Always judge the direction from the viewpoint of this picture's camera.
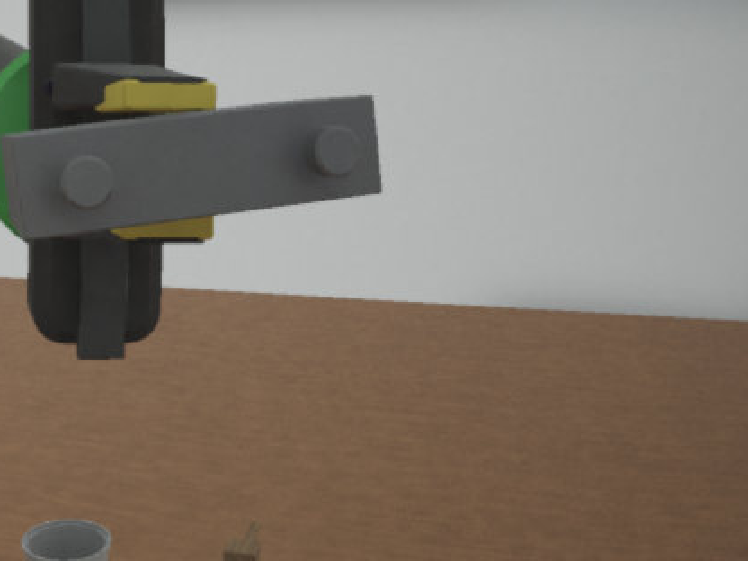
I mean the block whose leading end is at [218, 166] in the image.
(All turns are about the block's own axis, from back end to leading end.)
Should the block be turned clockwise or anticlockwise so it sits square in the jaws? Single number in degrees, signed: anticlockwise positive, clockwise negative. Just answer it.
-8
